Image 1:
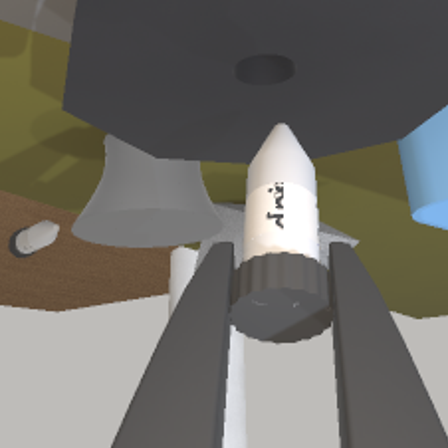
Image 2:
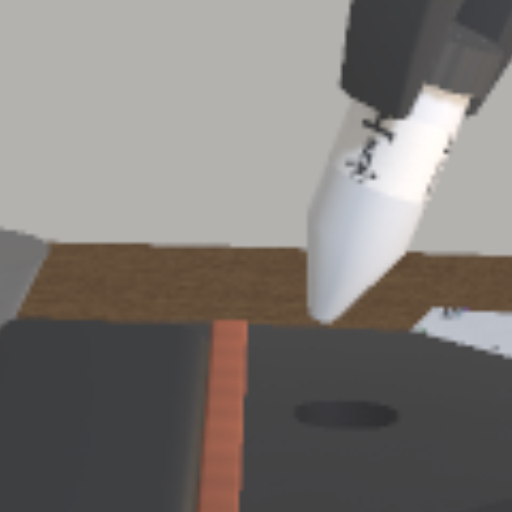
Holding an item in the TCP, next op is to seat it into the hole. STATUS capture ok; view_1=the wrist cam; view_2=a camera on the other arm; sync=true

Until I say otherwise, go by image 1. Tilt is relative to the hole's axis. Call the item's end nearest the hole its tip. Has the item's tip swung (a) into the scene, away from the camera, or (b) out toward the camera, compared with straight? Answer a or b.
a
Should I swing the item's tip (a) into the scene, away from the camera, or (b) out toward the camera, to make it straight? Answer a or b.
b
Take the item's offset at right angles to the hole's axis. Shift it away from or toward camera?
Toward
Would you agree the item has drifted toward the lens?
No
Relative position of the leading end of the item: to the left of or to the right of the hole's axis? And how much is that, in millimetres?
3.3 mm right
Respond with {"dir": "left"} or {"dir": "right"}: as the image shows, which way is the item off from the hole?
{"dir": "right"}
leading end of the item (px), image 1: (281, 129)
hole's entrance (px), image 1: (264, 70)
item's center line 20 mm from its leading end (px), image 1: (281, 194)
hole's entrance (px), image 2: (346, 414)
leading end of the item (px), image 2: (320, 316)
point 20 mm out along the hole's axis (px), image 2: (349, 284)
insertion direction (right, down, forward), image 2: [0.02, 0.96, 0.29]
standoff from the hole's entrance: 15.3 mm
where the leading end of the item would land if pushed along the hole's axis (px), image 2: (318, 416)
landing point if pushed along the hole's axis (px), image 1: (277, 75)
